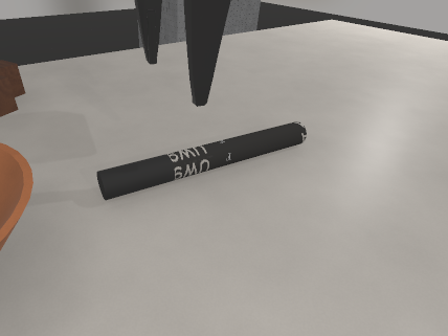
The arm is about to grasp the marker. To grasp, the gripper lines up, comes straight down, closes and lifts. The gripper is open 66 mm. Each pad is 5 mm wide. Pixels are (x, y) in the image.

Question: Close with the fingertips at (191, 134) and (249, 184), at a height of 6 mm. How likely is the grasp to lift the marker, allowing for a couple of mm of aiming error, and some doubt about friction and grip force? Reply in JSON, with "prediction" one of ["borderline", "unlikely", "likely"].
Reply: {"prediction": "likely"}
